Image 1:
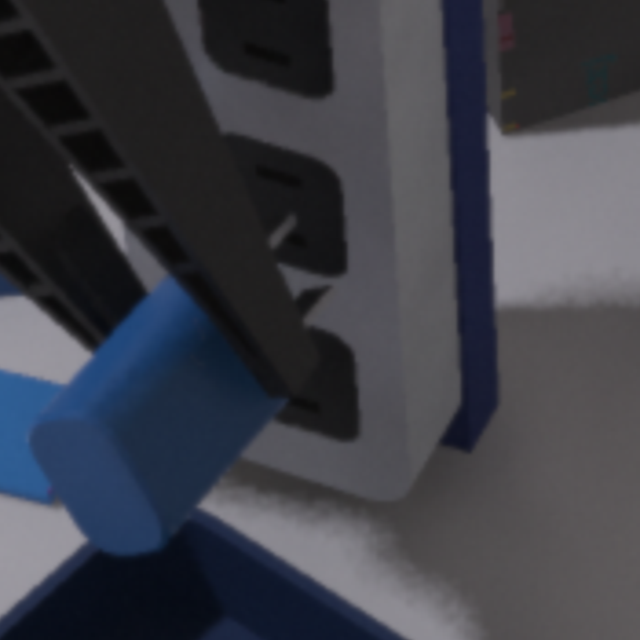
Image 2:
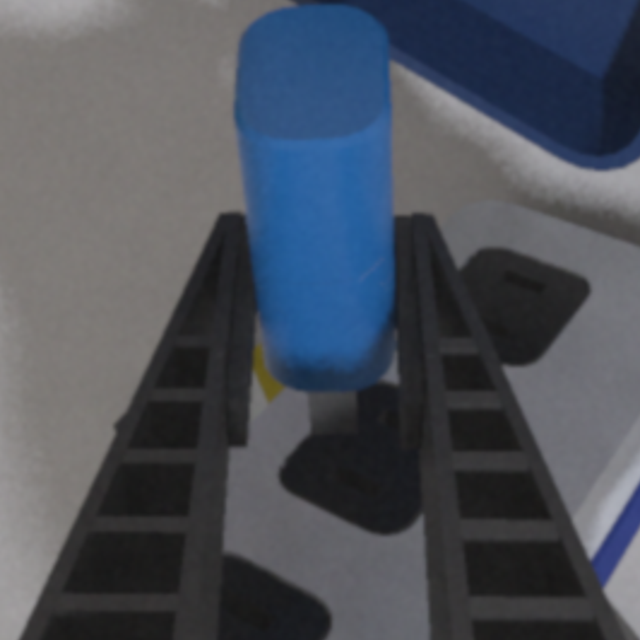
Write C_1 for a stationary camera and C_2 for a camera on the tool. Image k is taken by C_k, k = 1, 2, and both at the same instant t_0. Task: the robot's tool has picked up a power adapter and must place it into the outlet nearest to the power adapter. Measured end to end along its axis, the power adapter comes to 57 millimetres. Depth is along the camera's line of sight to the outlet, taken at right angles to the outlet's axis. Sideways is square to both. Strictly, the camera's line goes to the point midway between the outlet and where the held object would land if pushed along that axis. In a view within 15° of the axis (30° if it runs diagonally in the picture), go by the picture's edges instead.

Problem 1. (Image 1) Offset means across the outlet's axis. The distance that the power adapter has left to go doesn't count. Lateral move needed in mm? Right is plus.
-6.3 mm
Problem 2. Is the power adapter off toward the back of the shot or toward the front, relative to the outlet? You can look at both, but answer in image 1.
Toward the front
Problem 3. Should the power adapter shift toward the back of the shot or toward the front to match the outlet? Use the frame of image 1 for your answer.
Toward the back
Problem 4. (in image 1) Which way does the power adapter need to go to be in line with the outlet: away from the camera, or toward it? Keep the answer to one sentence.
It needs to go away from the camera.
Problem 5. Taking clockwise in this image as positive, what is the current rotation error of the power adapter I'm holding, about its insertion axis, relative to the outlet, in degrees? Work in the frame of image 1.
-33°
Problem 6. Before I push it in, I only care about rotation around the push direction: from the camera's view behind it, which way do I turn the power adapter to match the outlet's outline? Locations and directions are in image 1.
Clockwise
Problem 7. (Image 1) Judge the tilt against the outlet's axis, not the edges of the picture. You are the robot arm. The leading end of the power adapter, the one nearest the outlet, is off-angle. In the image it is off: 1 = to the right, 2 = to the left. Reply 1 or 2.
1
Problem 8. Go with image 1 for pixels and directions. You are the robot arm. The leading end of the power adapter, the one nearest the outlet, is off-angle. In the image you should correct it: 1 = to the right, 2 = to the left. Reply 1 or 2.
2
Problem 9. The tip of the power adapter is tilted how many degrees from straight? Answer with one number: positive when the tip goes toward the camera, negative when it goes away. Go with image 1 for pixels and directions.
-6°
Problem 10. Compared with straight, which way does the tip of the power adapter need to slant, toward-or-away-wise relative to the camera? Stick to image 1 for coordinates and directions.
Toward the camera
